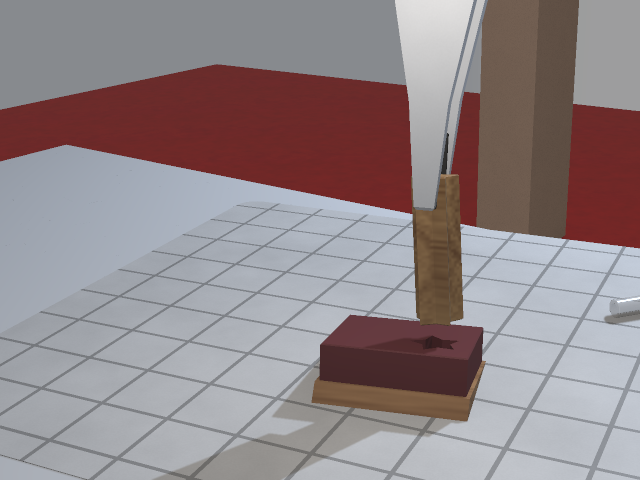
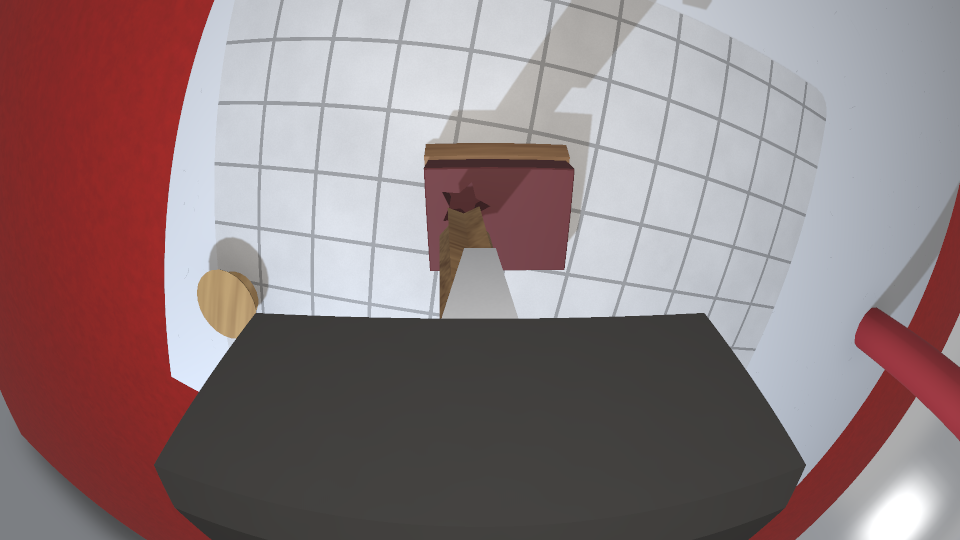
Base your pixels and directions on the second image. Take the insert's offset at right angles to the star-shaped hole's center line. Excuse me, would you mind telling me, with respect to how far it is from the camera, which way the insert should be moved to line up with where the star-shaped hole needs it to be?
Nearer the camera

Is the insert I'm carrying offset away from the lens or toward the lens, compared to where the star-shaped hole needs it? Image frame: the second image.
It's offset away from the lens.

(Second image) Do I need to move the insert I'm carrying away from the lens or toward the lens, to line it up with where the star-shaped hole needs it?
I need to move it toward the lens.

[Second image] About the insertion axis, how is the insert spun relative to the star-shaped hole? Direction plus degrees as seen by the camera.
CW 18°

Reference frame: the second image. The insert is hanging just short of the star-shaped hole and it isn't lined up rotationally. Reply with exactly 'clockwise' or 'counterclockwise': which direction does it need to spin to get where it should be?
counterclockwise

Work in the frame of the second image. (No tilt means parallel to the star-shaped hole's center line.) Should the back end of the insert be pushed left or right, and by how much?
Left, 4°
